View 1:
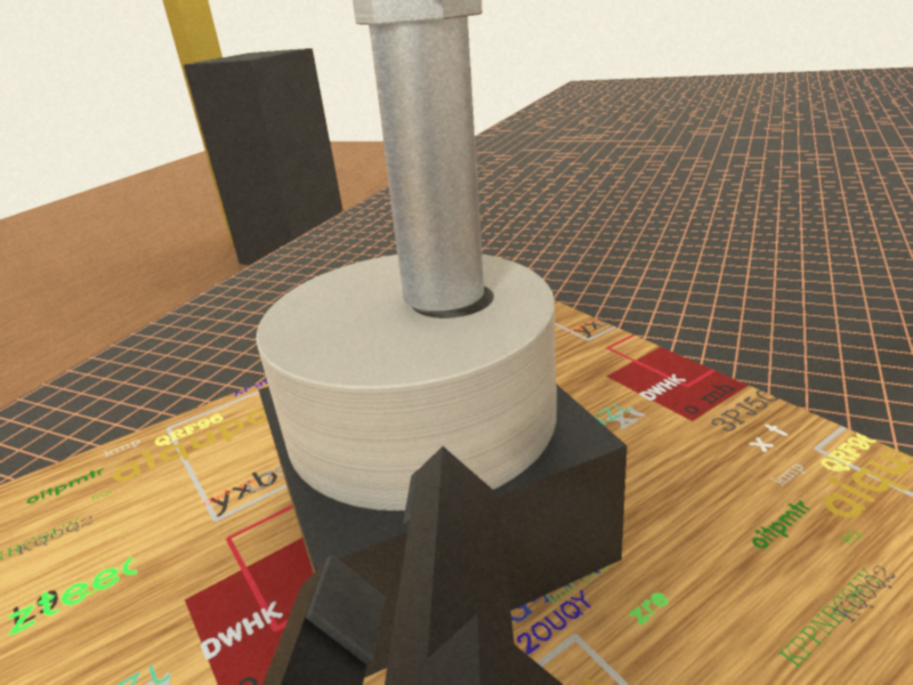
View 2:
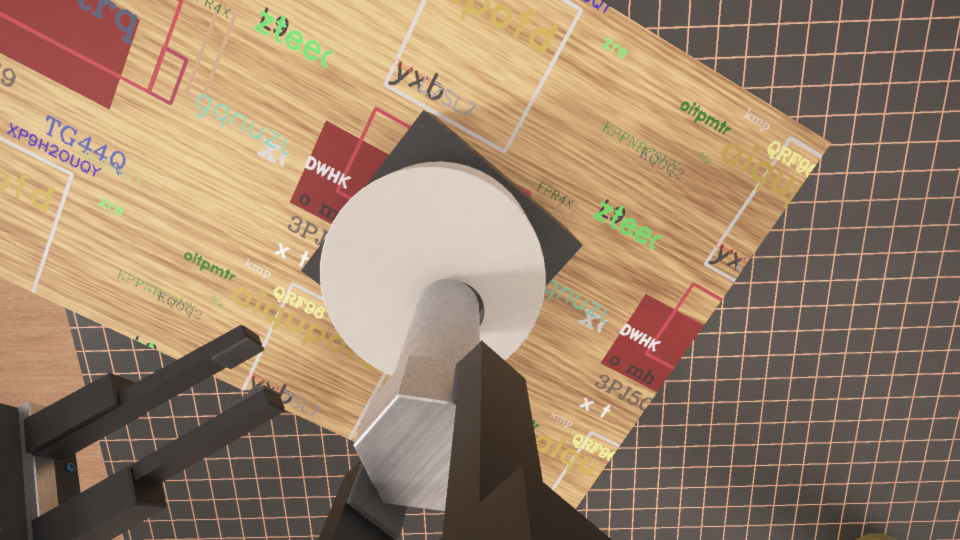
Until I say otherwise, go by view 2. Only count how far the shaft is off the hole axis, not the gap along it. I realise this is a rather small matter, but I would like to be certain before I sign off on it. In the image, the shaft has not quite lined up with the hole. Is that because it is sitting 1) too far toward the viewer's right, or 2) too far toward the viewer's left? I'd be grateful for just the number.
2

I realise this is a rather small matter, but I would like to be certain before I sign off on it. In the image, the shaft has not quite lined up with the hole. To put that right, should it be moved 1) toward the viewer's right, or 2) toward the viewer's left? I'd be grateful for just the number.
1

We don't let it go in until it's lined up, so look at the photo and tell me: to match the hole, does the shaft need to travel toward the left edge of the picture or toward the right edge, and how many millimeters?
Toward the right edge, 2.4 mm

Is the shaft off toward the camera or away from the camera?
toward the camera

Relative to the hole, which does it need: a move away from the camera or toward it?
away

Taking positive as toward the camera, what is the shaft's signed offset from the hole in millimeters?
+1.8 mm
